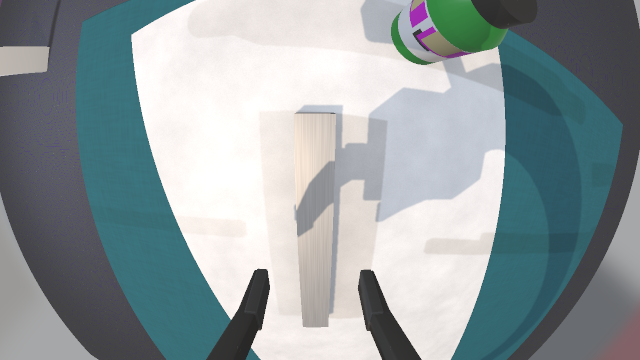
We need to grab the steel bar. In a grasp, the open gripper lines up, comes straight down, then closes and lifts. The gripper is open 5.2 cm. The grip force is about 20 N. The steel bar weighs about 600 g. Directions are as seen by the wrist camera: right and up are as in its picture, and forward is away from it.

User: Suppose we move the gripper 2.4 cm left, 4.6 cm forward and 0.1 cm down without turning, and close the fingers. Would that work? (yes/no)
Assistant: no
